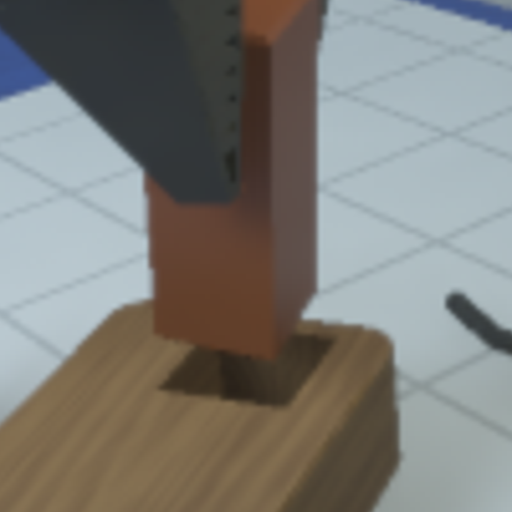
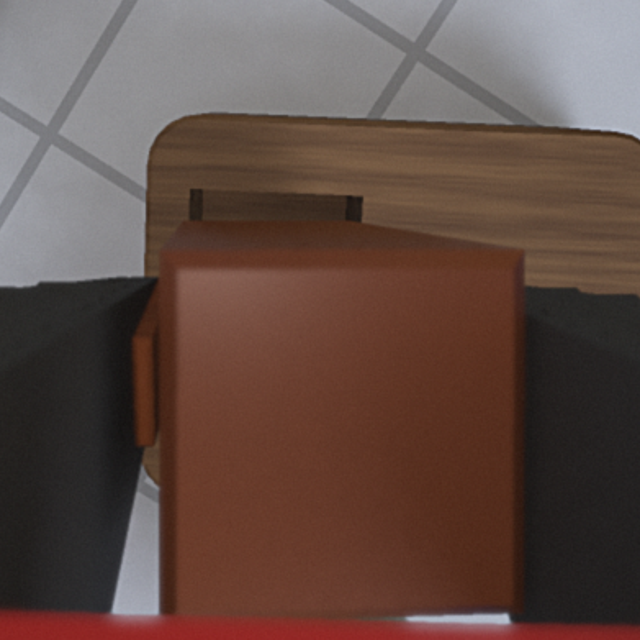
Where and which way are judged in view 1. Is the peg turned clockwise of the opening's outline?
No.
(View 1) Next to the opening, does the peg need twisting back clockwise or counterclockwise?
clockwise
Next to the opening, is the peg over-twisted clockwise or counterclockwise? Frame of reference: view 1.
counterclockwise
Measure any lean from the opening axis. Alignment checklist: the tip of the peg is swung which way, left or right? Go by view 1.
left
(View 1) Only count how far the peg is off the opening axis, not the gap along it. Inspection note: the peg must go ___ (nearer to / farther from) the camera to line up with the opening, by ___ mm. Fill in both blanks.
Nearer to, 2 mm
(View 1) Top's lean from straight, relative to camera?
7° toward the camera.
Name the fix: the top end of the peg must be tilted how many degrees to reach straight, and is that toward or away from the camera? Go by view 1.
7 degrees away from the camera
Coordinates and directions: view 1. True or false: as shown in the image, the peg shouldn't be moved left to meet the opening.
True
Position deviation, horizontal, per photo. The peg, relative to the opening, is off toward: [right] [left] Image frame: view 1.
Left
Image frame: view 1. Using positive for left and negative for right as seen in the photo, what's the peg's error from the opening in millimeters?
+1 mm
